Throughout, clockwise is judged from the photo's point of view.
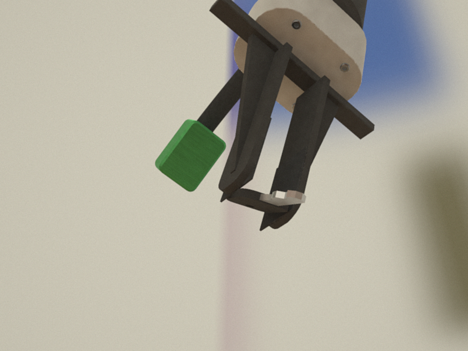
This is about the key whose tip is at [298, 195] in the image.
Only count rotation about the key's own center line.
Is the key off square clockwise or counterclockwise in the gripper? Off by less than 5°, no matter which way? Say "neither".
counterclockwise
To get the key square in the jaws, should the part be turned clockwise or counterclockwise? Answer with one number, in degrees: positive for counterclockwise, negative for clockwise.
-18
